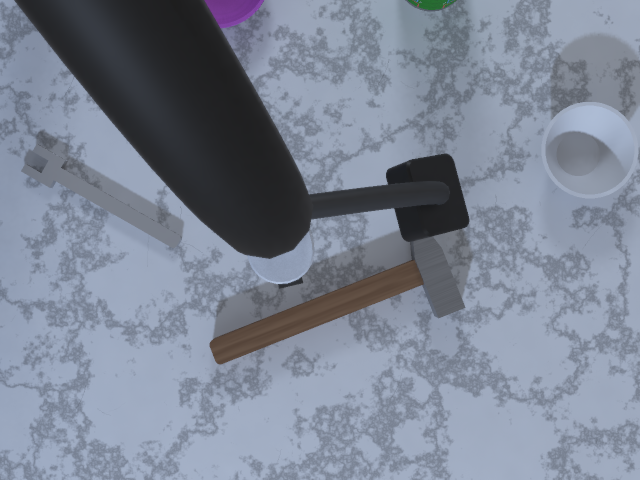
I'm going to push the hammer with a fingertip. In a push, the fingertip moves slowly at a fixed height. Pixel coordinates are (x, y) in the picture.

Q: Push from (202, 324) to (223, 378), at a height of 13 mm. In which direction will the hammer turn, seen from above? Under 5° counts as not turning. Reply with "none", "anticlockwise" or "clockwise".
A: anticlockwise
